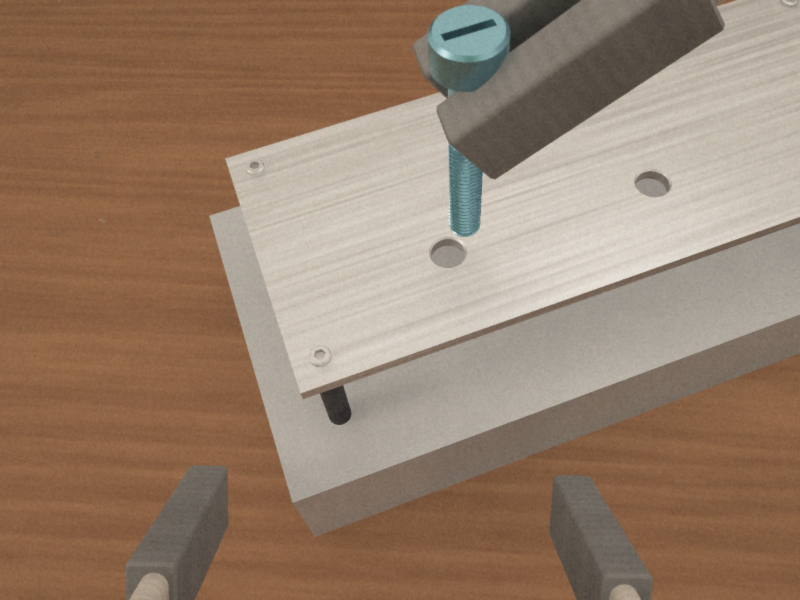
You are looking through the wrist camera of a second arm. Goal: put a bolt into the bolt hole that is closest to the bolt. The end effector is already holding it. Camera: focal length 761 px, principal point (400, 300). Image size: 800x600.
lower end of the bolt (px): (464, 225)
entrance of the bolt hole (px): (448, 252)
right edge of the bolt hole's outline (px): (465, 252)
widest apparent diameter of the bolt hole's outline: 34 px
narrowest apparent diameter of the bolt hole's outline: 28 px
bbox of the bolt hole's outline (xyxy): [430, 237, 465, 266]
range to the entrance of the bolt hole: 15.1 cm
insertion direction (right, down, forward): [0.06, 0.51, 0.86]
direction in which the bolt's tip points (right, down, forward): [0.06, 0.51, 0.86]
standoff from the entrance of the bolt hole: 8 mm
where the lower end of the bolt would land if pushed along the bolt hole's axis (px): (464, 249)
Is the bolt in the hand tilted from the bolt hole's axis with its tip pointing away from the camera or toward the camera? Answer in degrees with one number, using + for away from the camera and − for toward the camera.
0
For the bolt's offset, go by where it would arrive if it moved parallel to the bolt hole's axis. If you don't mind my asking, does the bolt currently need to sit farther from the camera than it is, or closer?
closer
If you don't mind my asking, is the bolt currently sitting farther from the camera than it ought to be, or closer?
farther
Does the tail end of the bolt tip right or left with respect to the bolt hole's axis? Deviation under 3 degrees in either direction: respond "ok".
ok
